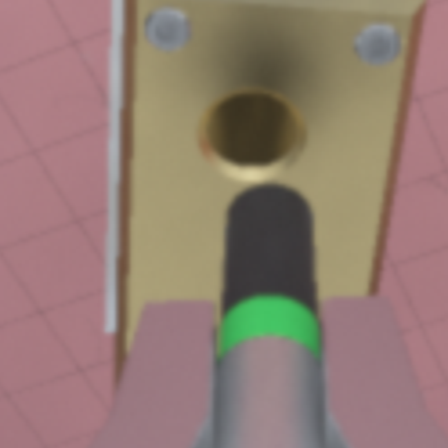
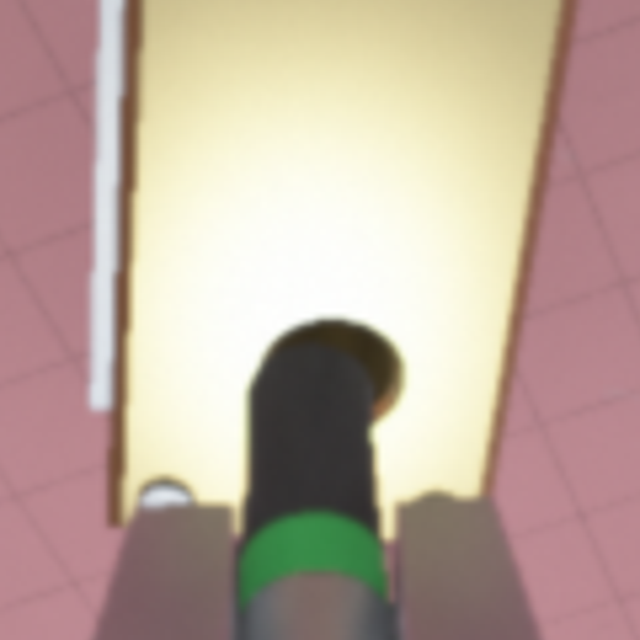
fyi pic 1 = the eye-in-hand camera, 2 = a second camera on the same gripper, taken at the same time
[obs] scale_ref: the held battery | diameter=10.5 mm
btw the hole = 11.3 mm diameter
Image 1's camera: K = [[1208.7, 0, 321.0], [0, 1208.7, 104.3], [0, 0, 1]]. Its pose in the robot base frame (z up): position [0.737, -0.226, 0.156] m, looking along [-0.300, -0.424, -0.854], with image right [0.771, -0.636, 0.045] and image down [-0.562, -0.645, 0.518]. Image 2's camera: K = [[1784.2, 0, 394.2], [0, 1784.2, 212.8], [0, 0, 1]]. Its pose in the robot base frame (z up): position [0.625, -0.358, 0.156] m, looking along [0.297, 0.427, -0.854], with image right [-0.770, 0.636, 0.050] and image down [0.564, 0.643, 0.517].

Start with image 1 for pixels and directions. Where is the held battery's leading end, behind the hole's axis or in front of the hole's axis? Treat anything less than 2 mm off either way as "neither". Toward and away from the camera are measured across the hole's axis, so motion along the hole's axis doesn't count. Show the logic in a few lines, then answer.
Image 1: leading end at (269, 217), hole at (252, 135)
Image 2: leading end at (308, 394), hole at (331, 378)
Let g be the gap along the axis, d the offset away from image 1's camera, and s the offset to the right in image 1
s ≈ 2.1 mm
In image 1 it looks 9.7 mm out along the axis: 0.54 g + 0.84 d - 0.01 s = 9.7
In image 2 it looks 1.2 mm out along the axis: 0.59 g - 0.8 d - 0.03 s = 1.2
Solving: g = 9.5 mm, d = 5.4 mm
=> Behind
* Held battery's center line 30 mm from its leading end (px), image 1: (269, 400)
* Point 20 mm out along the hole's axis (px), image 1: (251, 234)
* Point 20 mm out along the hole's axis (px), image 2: (336, 532)
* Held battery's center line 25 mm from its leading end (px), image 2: (315, 613)
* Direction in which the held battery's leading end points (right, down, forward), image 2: [-0.06, -0.52, 0.85]
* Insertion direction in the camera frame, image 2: [-0.05, -0.52, 0.85]
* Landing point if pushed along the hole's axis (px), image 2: (307, 327)
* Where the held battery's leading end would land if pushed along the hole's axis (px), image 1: (269, 172)
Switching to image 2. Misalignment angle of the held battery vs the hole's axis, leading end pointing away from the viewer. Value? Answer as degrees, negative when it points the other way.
0
